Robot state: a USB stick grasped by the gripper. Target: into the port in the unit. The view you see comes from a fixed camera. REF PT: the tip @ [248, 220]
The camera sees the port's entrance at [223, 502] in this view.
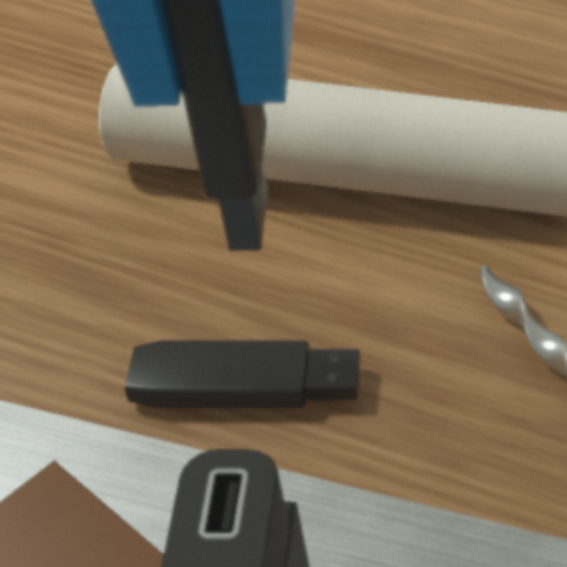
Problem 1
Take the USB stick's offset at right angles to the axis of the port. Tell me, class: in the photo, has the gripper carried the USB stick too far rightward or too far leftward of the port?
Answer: It has carried it too far rightward.

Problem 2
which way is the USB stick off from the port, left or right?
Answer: right

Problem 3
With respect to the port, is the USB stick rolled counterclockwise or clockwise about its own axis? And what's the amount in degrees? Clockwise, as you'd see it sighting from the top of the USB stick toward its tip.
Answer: counterclockwise, 3°

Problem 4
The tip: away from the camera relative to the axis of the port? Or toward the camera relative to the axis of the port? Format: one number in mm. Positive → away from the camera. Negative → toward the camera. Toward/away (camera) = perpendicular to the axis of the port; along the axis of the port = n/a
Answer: -5

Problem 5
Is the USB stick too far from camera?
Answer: No

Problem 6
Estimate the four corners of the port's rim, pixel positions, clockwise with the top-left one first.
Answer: [214, 472], [243, 473], [232, 533], [203, 533]

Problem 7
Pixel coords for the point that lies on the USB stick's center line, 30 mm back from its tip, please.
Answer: [216, 54]

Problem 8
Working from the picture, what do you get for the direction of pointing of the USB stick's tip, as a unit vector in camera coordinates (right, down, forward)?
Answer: [-0.02, 0.67, 0.74]

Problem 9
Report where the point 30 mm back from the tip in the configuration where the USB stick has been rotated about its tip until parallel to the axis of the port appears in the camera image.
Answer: [216, 54]

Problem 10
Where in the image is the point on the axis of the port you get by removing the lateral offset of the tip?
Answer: [147, 217]

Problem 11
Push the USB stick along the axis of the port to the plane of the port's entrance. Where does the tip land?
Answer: [304, 505]
